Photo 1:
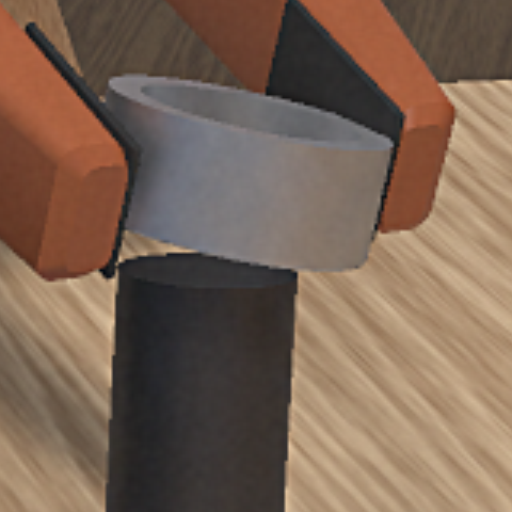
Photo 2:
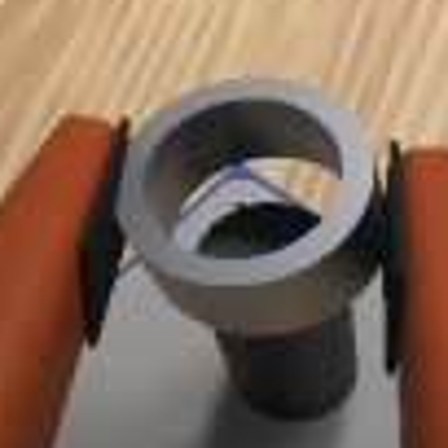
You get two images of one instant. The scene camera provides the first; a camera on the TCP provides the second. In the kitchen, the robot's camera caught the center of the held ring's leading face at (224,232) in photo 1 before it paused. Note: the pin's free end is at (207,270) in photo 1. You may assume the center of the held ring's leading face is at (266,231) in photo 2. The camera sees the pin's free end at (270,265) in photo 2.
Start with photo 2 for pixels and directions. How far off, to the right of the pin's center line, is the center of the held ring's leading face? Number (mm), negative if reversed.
0.5

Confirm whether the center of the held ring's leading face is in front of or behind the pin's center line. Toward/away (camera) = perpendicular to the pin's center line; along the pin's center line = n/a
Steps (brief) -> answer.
Photo 2: leading end at (266,231), pin at (270,265)
Photo 1: leading end at (224,232), pin at (207,270)
Let g be the gap along the axis, d the offset away from photo 2's camera, and s the offset to the right in photo 2
s ≈ 0.5 mm
In photo 2 it looks 4.1 mm out along the axis: 0.43 g + 0.9 d = 4.1
In photo 1 it looks 3.8 mm out along the axis: 0.98 g - 0.14 d - 0.14 s = 3.8
Solving: g = 4.3 mm, d = 2.5 mm
Answer: behind

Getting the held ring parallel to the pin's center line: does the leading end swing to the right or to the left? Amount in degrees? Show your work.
Leading end at (266,231)
10 mm back along its center line: (246,186)
If it were straight, that would be at (258,192)
The difference has a component of 11.0 px to the left
At about 9.28 px/mm, that's 11.0 / 9.28 = 1.2 mm
Its rear end leans asin(1.2 / 10) = 7° that way, so its leading end points to the right
Answer: left, 7°
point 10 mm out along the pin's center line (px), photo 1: (213,171)
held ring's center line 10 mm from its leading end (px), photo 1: (246,135)
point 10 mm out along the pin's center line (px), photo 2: (262,229)
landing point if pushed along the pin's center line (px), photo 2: (270,247)
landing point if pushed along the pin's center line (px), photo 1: (222,275)

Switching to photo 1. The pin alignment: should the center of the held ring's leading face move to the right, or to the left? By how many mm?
left, 1.4 mm

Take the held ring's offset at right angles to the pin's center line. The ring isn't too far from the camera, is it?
No, it isn't.

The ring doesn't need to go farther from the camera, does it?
Yes, it does.
